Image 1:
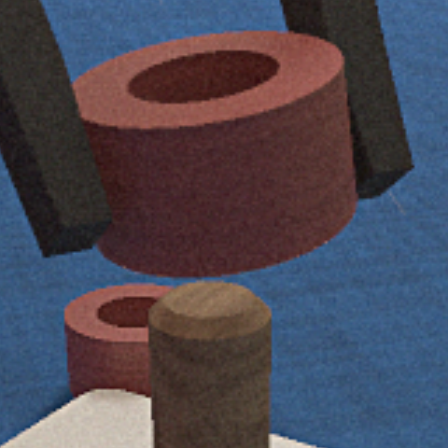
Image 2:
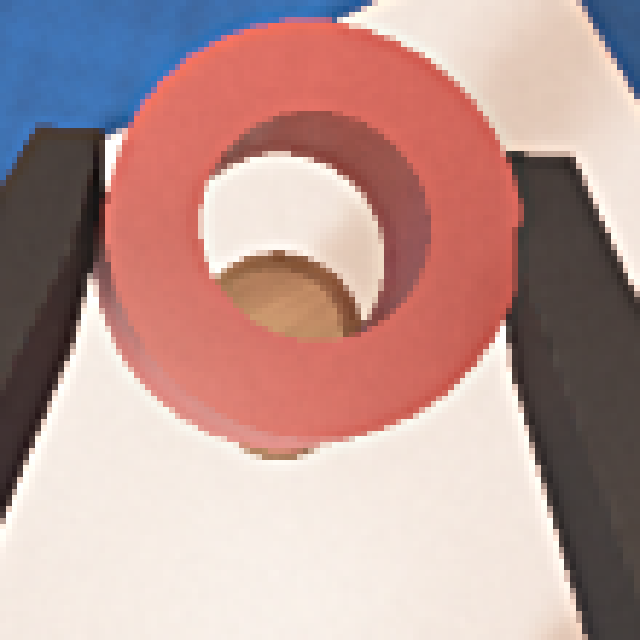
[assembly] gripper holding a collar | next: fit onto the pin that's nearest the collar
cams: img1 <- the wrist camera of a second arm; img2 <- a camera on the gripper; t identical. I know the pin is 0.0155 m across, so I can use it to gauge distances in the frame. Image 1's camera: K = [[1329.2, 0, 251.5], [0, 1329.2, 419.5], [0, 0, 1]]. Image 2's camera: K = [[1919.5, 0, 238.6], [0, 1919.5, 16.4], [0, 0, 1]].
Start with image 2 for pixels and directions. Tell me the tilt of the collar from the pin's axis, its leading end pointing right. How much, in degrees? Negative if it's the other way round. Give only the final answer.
-9
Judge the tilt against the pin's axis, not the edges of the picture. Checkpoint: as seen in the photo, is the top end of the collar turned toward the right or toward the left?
right
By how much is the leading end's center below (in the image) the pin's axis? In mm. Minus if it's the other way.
-5
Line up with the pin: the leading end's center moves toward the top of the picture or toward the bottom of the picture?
down
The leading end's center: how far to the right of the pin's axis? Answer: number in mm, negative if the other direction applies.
1
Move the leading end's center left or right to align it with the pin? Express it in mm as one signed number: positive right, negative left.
-1
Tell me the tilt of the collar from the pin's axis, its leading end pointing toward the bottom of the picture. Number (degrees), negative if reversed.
-1
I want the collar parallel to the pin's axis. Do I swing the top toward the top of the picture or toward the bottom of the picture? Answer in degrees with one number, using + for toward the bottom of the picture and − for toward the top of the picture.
-1
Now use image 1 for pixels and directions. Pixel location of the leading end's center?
[225, 218]
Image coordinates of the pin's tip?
[209, 298]
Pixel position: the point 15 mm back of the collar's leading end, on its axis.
[206, 94]
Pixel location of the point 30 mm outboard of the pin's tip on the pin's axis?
[205, 55]
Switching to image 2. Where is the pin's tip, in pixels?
[276, 335]
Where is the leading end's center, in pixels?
[282, 257]
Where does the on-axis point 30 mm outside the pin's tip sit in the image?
[274, 288]
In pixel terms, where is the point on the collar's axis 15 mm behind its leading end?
[311, 228]
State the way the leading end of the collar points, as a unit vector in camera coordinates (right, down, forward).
[-0.13, 0.26, 0.96]
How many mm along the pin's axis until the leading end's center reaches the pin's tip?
12 mm
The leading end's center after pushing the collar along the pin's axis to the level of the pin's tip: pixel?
[282, 278]
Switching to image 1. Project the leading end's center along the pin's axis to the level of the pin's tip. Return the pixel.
[226, 313]
